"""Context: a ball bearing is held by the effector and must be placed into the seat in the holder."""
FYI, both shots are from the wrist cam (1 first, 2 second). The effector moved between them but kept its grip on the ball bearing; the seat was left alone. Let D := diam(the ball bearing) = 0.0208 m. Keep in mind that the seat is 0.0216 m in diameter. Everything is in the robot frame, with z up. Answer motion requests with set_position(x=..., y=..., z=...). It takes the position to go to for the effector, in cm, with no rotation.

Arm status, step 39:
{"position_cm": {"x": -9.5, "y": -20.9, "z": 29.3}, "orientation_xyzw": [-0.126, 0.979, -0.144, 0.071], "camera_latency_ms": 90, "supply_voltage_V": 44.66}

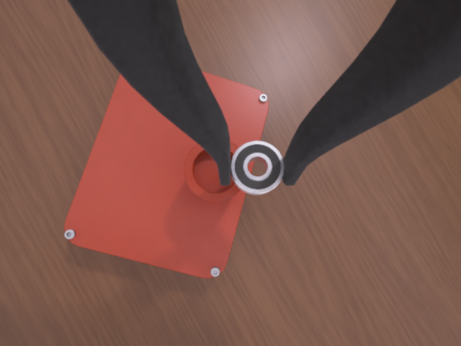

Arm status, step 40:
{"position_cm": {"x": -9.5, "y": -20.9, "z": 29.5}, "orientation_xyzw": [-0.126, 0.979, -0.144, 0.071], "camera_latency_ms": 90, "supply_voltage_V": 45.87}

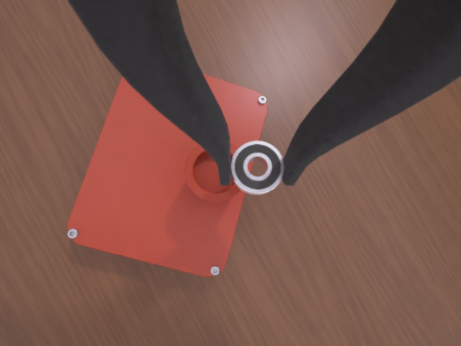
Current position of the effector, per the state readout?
{"x": -9.5, "y": -20.9, "z": 29.5}
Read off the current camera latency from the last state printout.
90 ms
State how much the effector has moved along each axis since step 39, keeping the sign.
{"x": 0.0, "y": 0.0, "z": 0.2}
